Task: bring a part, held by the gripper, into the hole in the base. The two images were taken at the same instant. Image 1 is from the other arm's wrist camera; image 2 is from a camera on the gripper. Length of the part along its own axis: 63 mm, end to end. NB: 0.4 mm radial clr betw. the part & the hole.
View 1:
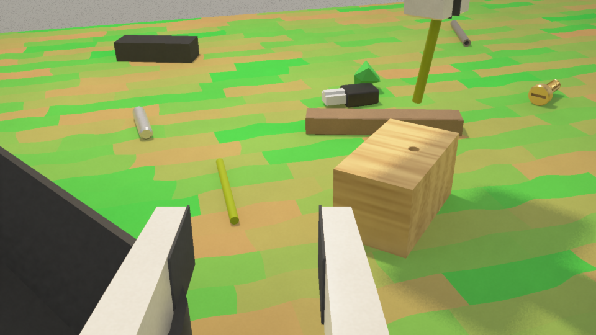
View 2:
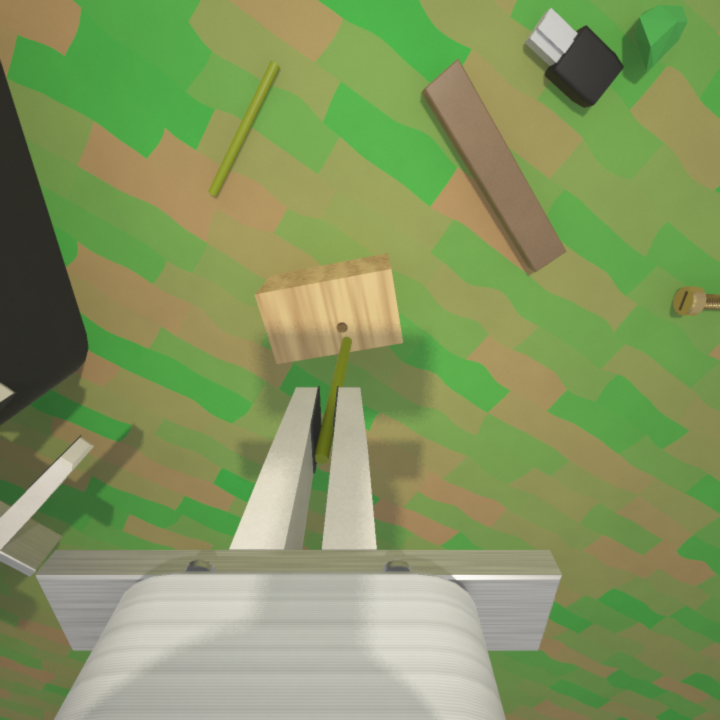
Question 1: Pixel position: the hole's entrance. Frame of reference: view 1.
(413, 148)
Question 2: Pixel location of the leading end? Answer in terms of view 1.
(416, 100)
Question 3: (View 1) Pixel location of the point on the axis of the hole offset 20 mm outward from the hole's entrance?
(417, 109)
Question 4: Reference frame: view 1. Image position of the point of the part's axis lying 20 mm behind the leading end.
(426, 61)
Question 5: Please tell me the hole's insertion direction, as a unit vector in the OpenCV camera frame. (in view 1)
[0.01, 0.88, 0.48]
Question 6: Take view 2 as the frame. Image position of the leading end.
(347, 341)
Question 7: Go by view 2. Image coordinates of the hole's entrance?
(342, 327)
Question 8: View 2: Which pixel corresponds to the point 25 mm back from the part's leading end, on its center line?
(338, 378)
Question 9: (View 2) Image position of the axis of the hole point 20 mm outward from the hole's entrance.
(339, 344)
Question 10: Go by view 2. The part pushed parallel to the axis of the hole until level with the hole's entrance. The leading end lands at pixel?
(349, 322)
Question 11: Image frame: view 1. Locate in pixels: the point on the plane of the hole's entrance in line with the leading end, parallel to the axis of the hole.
(412, 144)
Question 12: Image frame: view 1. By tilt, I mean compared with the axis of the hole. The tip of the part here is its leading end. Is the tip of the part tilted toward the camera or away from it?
away
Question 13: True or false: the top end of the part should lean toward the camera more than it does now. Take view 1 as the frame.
False
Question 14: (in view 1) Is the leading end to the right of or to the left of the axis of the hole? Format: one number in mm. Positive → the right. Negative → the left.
-0.7
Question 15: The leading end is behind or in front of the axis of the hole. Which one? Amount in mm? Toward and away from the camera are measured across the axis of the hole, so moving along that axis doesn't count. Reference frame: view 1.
4.3 mm behind
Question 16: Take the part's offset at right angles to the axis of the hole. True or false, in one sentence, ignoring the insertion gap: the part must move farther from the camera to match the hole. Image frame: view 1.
False, it must not move farther from the camera.
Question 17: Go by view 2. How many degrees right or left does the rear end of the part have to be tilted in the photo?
3° right.
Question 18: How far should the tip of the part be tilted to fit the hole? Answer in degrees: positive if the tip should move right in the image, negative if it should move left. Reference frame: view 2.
-3°
